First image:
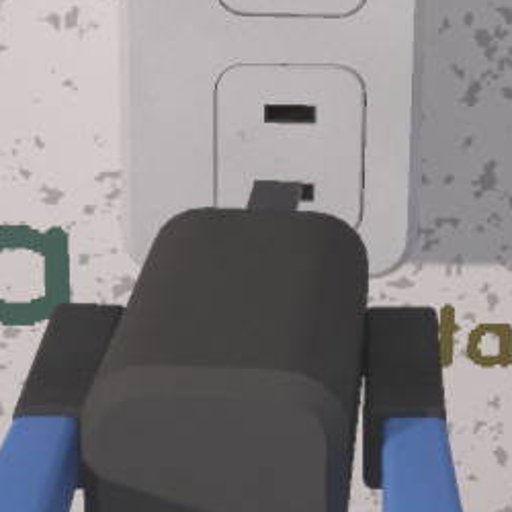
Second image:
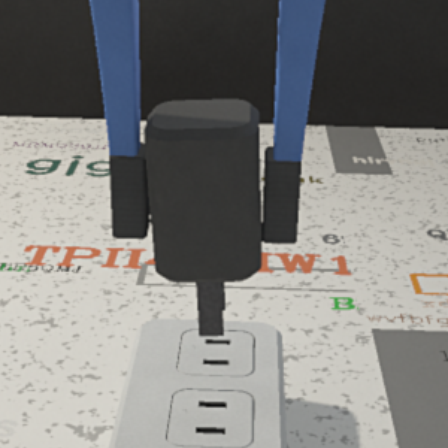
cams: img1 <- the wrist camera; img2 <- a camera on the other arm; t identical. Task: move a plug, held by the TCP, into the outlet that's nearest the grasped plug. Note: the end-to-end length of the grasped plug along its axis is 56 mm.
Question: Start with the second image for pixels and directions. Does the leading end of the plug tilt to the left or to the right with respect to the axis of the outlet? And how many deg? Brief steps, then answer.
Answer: Leading end at (212,322)
50 mm back along its center line: (203,139)
If it were straight, that would be at (216,135)
The difference has a component of 13.0 px to the left
At about 4.24 px/mm, that's 13.0 / 4.24 = 3.1 mm
Its back end leans asin(3.1 / 50) = 4° that way, so its leading end points to the right
Answer: right, 4°
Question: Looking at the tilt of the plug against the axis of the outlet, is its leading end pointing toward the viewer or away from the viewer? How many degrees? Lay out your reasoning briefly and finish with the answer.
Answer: If it were straight, the plug would be seen about 62° from end-on
It's seen about 59° from end-on
Its back end leans 62 - 59 = 3° toward the viewer, so its leading end points away from the viewer
Answer: away, 3°
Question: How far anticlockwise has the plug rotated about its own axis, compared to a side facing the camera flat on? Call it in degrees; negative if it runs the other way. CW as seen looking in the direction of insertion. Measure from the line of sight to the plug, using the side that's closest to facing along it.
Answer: -4
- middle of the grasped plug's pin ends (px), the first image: (278,227)
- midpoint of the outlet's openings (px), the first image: (289,153)
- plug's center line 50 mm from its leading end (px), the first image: (221,449)
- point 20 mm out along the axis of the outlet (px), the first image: (283,203)
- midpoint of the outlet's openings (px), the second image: (211,417)
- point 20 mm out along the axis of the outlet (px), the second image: (212,352)
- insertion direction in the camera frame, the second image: [-0.02, 0.91, 0.41]
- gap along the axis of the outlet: 28.7 mm
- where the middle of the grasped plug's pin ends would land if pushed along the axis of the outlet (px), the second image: (210,417)
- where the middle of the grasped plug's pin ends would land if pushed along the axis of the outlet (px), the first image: (288,153)
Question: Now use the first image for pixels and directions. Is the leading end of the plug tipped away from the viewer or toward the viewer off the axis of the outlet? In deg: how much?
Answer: toward, 4°
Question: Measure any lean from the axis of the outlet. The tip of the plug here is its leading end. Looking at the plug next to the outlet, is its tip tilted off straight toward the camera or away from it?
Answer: Its tip is tilted off toward the camera.
